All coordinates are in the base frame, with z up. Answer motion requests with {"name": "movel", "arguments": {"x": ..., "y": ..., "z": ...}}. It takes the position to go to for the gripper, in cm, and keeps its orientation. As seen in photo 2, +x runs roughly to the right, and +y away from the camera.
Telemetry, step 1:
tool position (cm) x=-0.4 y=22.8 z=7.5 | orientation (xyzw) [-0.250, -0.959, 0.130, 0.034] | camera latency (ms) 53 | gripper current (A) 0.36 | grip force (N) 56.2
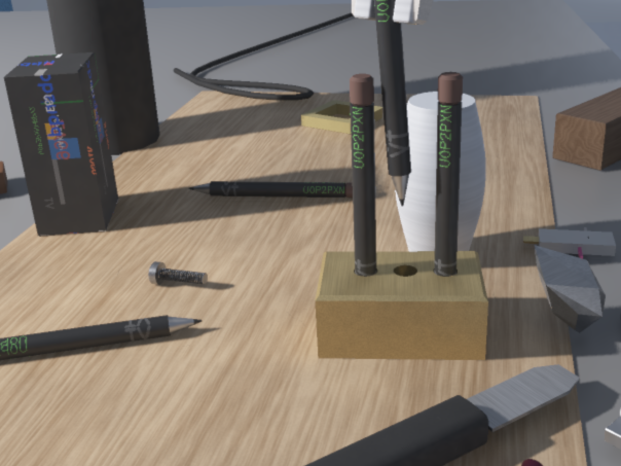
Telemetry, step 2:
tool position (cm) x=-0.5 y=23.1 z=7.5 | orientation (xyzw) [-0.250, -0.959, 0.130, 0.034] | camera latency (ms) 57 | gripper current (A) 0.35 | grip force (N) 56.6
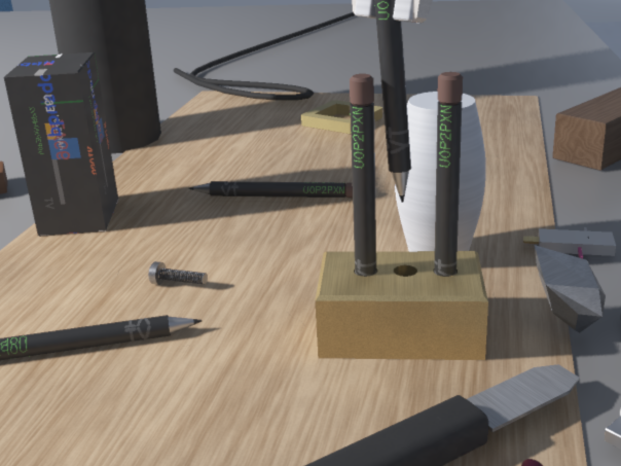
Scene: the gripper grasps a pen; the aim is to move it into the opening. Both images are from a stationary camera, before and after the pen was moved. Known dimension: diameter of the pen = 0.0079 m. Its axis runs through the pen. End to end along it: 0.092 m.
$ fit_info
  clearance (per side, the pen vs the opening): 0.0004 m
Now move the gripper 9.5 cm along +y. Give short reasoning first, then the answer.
Now at x=-0.5 y=23.1 z=7.5
Move by x=0.0 y=9.5 z=0.0
x: -0.5 + 0.0 = -0.5
y: 23.1 + 9.5 = 32.6
z: 7.5 + 0.0 = 7.5
Final answer: {"name": "movel", "arguments": {"x": -0.5, "y": 32.6, "z": 7.5}}
